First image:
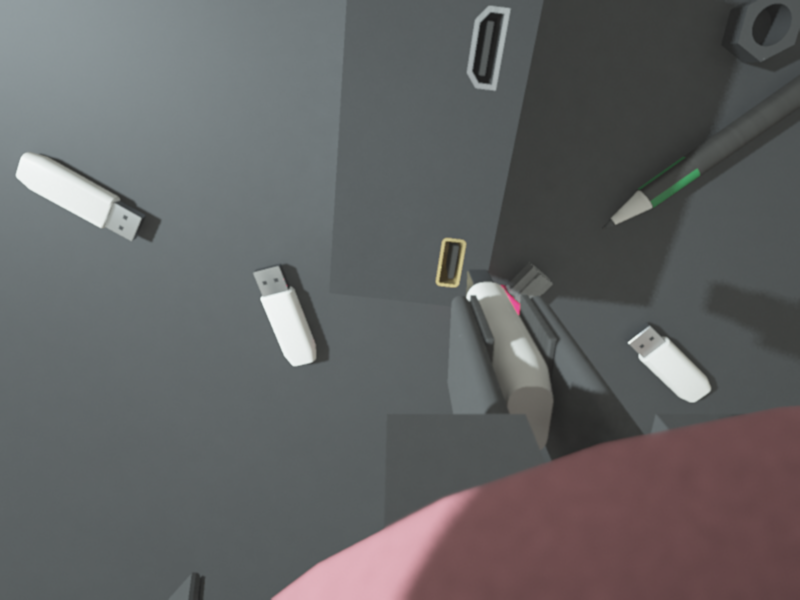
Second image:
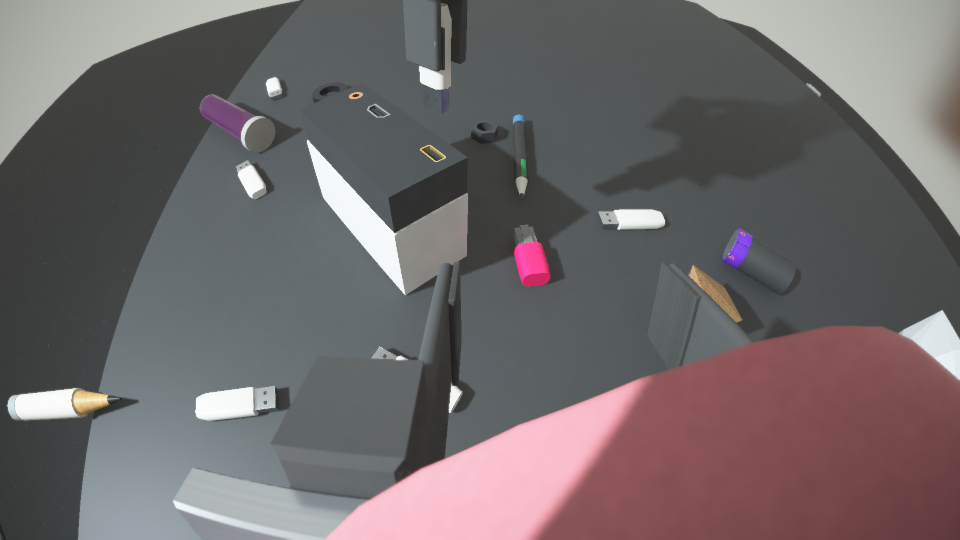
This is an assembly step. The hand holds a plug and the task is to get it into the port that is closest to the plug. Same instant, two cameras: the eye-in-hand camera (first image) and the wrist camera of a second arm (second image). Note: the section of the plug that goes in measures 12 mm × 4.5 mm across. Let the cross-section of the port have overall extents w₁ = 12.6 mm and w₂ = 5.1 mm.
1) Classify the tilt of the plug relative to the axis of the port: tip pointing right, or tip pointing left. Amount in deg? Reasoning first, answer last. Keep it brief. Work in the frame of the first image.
Tip at (475, 293)
30 mm back along its center line: (501, 357)
If it were straight, that would be at (497, 361)
The difference has a component of 4.8 px right
At about 5.76 px/mm, that's 4.8 / 5.76 = 0.8 mm
Its rear end leans asin(0.8 / 30) = 2° that way, so its tip points left
Answer: 2° left
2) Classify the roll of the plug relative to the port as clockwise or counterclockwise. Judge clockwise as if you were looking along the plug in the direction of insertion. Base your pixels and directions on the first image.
Counterclockwise
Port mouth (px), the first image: (450, 263)
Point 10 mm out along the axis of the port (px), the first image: (453, 276)
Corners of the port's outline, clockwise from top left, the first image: (445, 240), (463, 242), (456, 285), (438, 283)
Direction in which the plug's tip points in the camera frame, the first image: [0.00, -0.39, 0.92]
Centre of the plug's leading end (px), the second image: (436, 107)
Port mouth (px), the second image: (432, 153)
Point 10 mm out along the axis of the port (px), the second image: (432, 136)
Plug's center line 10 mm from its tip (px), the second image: (435, 88)
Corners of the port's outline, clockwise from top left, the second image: (420, 149), (429, 145), (445, 157), (436, 161)
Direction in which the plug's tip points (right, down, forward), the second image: [-0.04, 0.63, 0.78]
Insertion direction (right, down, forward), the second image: [-0.04, 0.60, 0.80]
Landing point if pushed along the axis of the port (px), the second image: (437, 149)
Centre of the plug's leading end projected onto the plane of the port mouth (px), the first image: (465, 260)
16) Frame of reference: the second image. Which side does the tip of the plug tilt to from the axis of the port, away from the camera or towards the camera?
Towards
